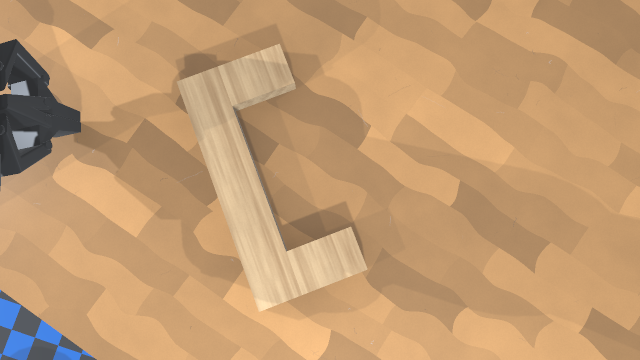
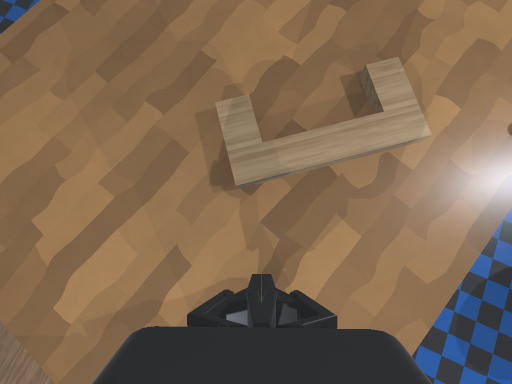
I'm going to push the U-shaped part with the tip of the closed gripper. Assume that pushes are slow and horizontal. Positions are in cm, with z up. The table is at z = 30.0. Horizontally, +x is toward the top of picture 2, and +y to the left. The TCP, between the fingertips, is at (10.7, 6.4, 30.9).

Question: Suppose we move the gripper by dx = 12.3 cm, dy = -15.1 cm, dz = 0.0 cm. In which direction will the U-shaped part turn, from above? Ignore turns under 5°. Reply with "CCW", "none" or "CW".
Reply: none

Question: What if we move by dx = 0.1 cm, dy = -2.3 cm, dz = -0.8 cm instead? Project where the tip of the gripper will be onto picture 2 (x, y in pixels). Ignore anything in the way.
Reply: (292, 283)

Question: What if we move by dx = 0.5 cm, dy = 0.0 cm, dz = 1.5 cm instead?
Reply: (261, 284)

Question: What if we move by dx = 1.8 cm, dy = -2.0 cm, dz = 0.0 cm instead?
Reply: (290, 260)
